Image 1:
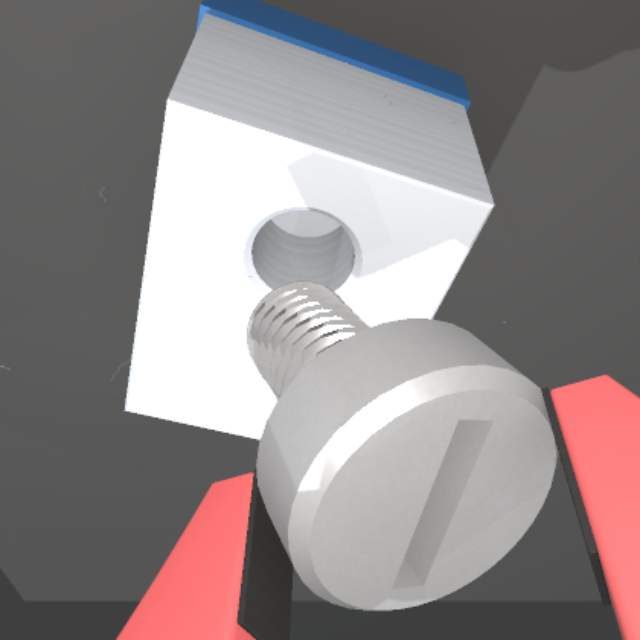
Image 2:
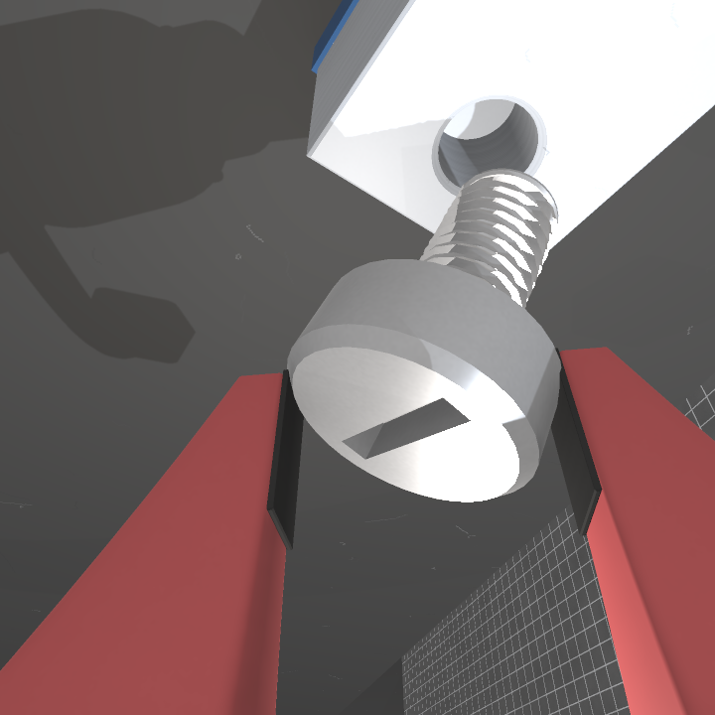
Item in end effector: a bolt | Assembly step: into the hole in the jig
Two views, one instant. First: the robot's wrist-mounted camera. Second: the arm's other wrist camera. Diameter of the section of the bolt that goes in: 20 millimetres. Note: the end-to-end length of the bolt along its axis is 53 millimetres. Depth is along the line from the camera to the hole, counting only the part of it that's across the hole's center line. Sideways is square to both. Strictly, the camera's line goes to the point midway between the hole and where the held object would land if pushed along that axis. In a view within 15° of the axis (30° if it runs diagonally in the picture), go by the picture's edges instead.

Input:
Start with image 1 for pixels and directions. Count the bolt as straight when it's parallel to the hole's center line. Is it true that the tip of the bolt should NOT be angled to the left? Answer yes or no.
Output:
yes
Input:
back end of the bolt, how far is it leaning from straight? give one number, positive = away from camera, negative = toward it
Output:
-15°
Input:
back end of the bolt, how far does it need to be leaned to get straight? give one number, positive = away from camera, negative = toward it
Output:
+15°
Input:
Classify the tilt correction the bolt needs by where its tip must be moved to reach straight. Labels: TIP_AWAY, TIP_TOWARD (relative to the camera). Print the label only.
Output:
TIP_TOWARD
